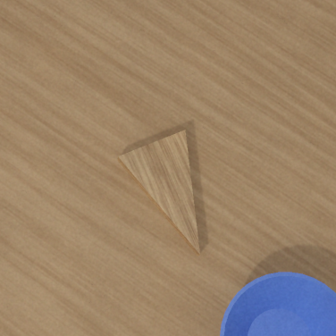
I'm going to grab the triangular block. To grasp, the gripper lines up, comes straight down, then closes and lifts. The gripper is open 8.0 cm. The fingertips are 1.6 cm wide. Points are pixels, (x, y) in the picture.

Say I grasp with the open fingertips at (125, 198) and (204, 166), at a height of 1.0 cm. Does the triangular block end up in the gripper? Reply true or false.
true
